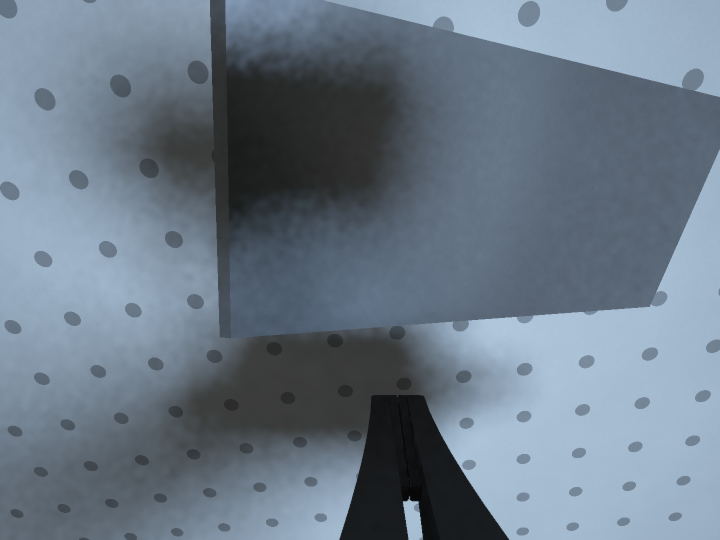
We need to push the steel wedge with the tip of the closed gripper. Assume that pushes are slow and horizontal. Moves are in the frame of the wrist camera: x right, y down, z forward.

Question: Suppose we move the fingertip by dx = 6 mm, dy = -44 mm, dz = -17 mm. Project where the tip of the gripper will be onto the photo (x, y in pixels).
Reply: (430, 233)

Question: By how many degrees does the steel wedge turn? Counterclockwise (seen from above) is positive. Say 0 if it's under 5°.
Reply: 0
